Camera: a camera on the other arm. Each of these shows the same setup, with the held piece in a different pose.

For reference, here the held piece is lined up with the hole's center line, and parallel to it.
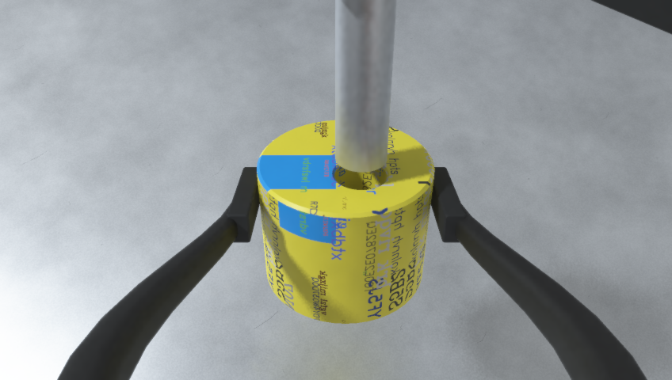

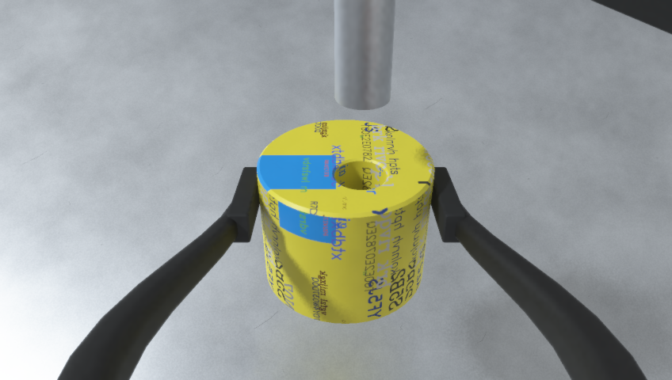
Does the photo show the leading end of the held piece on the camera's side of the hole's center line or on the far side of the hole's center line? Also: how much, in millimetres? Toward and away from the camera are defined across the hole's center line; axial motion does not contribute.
far side, 0.1 mm
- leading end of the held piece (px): (362, 97)
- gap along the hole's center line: 24.5 mm
